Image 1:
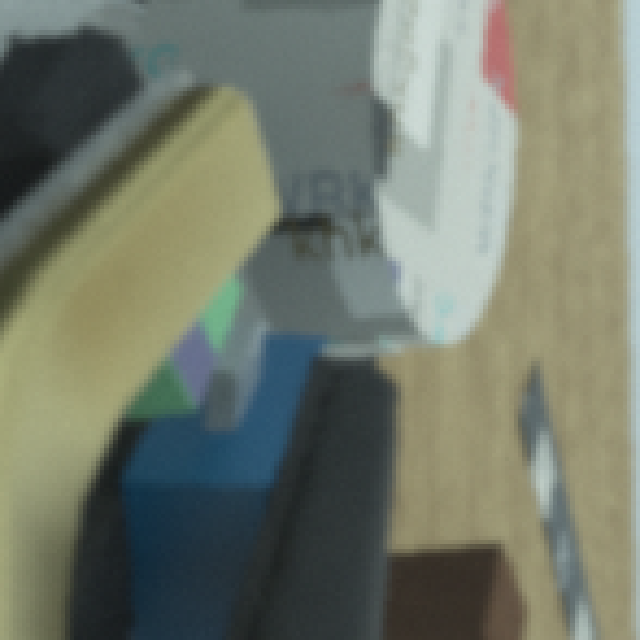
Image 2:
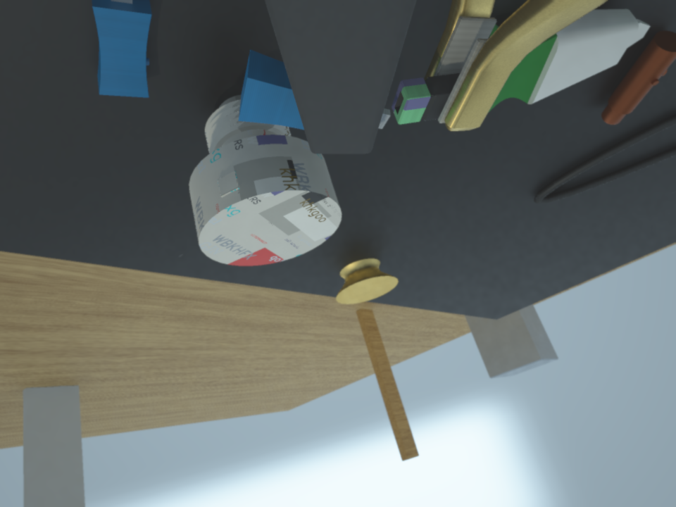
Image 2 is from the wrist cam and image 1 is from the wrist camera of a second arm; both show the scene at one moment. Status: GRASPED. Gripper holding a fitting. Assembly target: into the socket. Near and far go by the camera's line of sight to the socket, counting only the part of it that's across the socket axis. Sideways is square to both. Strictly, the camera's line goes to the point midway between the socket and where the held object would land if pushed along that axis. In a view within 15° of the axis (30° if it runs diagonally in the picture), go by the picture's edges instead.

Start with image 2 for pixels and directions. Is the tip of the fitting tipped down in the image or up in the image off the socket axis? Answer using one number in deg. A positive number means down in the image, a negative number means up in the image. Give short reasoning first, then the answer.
Tip at (386, 119)
30 mm back along its center line: (269, 92)
If it were straight, that would be at (270, 135)
The difference has a component of 43.1 px up in the image
At about 4.39 px/mm, that's 43.1 / 4.39 = 9.8 mm
Its tail end leans asin(9.8 / 30) = 19° that way, so its tip points down in the image
Answer: +19
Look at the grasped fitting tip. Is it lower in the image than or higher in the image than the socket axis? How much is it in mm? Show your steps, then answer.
Tip at (386, 119), socket at (399, 103)
Gap along the axis ≈ 3.3 mm
Pushed straight in, it lands at (398, 117)
Its miss has a component of 14.7 px down in the image
Scale that way ≈ 4.09 px/mm
Offset = 14.7 / 4.09 = 3.6 mm
Answer: 3.6 mm lower
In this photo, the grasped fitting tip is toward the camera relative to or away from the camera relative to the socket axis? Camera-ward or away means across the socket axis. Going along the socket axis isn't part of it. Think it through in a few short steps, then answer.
Image 2: tip at (386, 119), socket at (399, 103)
Image 1: tip at (236, 344), socket at (171, 356)
Let g be the gap along the axis, d the offset away from image 2's camera, and s the offset downward in image 2
s ≈ 3.6 mm
In image 2 it looks 3.6 mm out along the axis: 0.92 g + 0.39 d - 0.01 s = 3.6
In image 1 it looks 1.3 mm out along the axis: 0.73 g - 0.69 d - 0.04 s = 1.3
Solving: g = 3.3 mm, d = 1.4 mm
Answer: Away
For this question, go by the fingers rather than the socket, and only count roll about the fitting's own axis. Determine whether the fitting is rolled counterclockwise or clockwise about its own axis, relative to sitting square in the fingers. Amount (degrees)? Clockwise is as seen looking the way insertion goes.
0°
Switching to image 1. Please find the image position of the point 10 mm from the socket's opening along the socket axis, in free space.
(221, 449)
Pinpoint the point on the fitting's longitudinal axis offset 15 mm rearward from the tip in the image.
(225, 510)
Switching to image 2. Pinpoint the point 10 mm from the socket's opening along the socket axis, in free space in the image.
(361, 108)
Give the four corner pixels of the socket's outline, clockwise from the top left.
(400, 90), (403, 98), (397, 115), (394, 107)
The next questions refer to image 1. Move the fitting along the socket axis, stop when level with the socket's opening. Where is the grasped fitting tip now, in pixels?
(221, 312)
